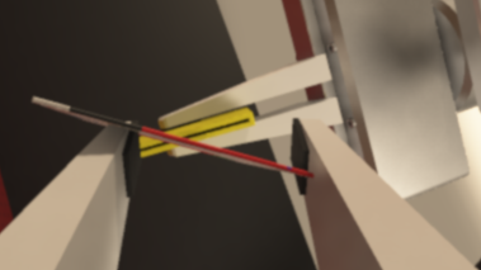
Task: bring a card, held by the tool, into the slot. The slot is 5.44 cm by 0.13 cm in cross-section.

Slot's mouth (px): (177, 140)
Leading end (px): (165, 140)
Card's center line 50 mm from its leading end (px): (171, 140)
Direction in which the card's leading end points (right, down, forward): [-0.12, -0.02, 0.99]
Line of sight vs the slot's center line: 7 degrees
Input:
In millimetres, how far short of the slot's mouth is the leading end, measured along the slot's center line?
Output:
Unclear from nearly end-on: about 12 to 33 mm. A look from the side would help.
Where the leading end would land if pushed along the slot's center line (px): (169, 136)
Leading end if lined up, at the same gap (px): (173, 144)
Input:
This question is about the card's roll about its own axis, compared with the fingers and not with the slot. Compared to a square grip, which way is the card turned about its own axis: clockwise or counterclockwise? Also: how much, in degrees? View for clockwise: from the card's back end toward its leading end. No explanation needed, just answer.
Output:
Clockwise, 16 degrees
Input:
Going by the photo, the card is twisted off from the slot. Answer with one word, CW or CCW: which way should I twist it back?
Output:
CCW
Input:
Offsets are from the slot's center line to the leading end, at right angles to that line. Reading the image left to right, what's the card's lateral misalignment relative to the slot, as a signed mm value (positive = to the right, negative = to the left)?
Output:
-3 mm
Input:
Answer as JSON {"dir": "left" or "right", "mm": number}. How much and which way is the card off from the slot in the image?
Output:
{"dir": "left", "mm": 3}
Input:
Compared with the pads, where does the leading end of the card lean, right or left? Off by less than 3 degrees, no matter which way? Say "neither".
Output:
Left
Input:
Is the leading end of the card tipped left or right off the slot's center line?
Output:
Left
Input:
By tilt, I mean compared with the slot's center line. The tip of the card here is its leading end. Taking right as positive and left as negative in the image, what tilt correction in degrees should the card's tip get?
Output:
7°
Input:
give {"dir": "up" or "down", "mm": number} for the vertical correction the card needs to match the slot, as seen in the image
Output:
{"dir": "down", "mm": 1}
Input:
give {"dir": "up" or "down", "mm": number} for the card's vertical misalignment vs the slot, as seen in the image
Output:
{"dir": "up", "mm": 1}
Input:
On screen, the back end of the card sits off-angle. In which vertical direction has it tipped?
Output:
Up
